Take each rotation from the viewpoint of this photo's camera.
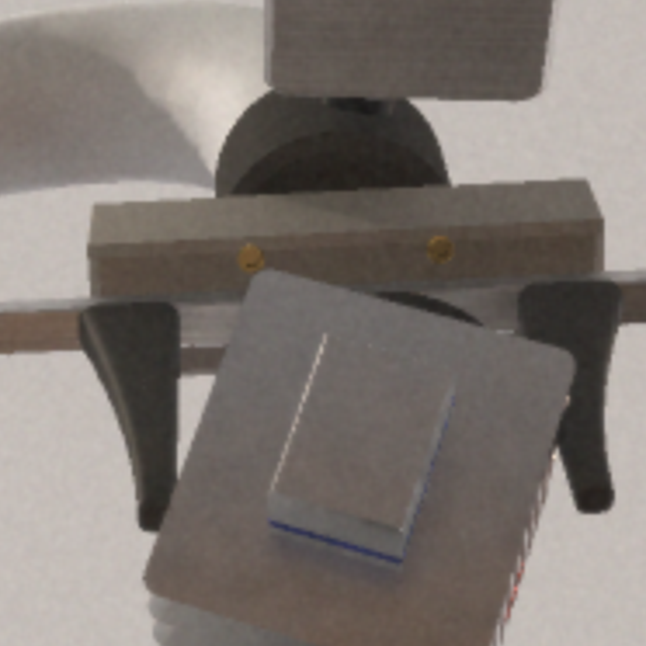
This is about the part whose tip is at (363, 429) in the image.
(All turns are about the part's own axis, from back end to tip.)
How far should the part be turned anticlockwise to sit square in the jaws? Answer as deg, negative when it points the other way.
20
